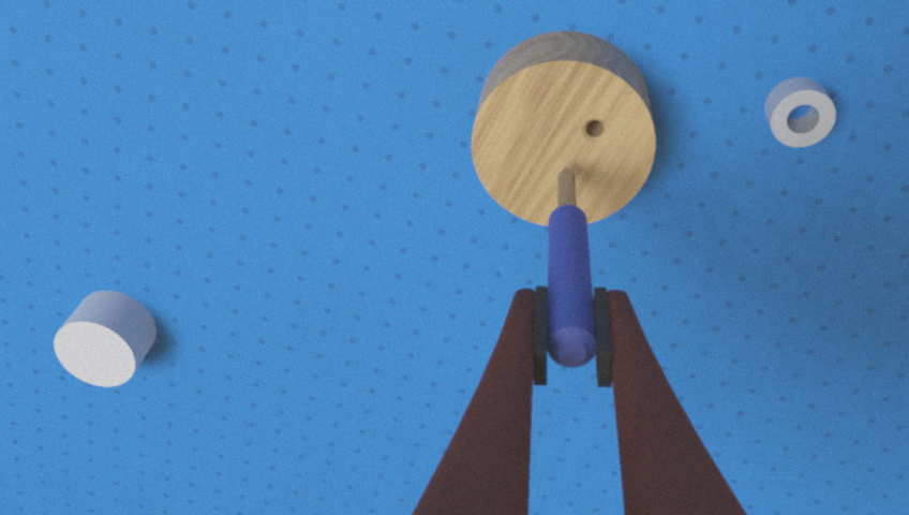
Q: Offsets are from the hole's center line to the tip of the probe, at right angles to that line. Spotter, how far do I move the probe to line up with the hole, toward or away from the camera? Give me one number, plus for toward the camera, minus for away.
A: +9.3 mm
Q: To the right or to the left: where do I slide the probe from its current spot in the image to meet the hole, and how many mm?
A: To the right, 7.7 mm
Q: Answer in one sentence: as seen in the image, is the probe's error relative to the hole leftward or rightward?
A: Its error is leftward.
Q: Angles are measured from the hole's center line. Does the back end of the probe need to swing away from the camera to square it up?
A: Yes
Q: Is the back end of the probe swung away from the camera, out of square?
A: No
